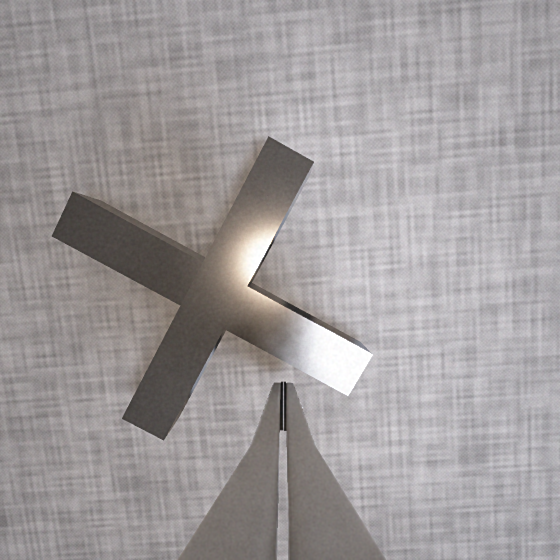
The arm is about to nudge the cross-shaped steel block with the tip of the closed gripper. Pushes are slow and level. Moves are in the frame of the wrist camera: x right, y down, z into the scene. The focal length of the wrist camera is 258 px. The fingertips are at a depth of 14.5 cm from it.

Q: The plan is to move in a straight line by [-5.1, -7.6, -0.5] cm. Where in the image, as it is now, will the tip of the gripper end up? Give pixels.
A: [189, 249]

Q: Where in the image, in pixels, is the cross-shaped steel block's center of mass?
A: [218, 293]

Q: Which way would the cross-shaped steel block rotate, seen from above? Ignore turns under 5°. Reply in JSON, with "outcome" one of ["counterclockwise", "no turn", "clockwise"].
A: {"outcome": "no turn"}

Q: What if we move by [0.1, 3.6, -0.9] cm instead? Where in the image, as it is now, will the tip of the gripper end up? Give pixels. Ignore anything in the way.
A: [285, 462]

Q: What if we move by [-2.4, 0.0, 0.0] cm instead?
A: [239, 386]
